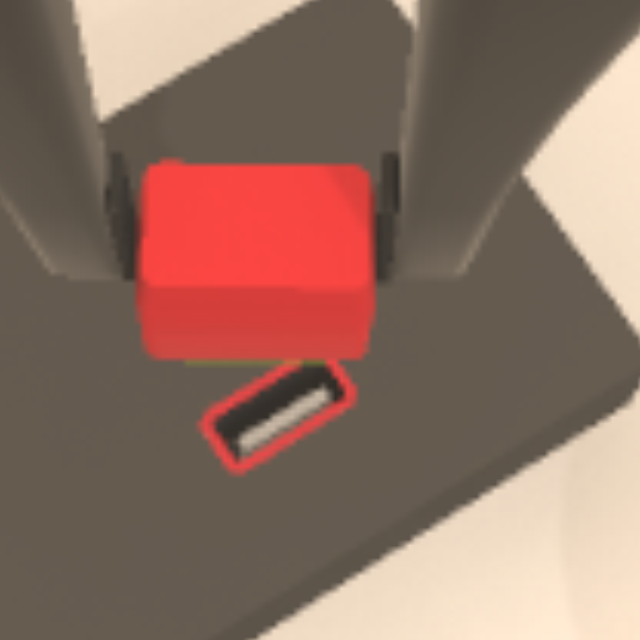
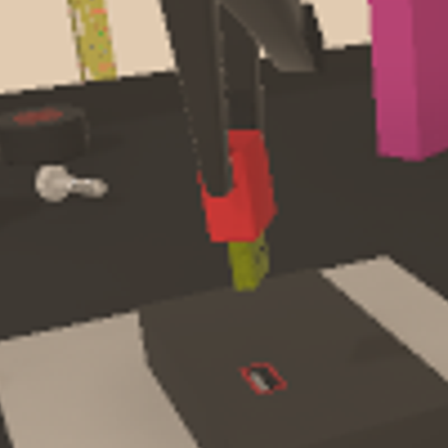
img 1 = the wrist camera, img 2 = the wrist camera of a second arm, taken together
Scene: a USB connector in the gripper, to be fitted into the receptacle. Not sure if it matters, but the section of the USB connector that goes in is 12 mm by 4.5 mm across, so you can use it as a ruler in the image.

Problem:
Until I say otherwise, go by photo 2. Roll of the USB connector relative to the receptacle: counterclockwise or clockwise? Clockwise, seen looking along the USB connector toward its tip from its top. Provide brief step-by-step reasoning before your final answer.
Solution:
Across its tip, its midline runs from x=243, y=279 to x=262, y=278
Matched to the receptacle, that would run from x=243, y=281 to x=262, y=276
So it's rolled about 34° clockwise
Final answer: Clockwise
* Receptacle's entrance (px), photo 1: x=278, y=408
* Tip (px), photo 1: x=255, y=338
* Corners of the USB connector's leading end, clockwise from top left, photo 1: x=184, y=312, x=326, y=314, x=326, y=364, x=183, y=363
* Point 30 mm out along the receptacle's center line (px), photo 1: x=274, y=315
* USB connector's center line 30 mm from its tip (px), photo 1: x=256, y=230
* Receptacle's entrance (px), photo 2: x=262, y=377
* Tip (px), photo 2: x=253, y=279
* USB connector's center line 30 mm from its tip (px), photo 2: x=230, y=146
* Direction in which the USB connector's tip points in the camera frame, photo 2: [0.08, 0.90, 0.42]
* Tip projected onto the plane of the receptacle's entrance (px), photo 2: x=264, y=374
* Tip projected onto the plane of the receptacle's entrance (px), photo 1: x=260, y=408
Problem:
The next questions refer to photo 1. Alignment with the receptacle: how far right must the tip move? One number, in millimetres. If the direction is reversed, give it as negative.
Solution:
+1.7
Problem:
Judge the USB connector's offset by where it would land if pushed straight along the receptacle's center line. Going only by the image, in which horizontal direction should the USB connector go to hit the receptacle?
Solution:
Rightward
